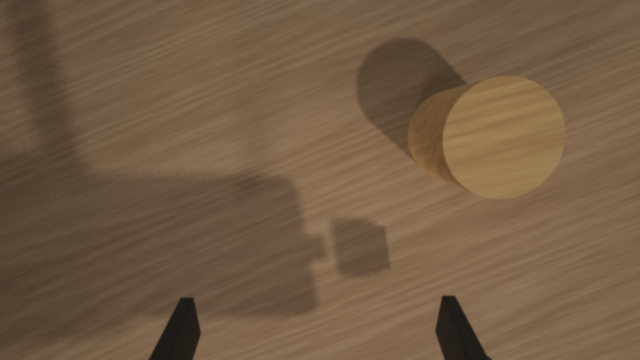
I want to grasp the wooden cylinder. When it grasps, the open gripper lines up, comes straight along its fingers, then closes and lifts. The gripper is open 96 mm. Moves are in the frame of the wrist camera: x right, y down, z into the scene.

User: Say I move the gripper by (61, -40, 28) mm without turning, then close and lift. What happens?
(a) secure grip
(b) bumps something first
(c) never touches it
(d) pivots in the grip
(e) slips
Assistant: c
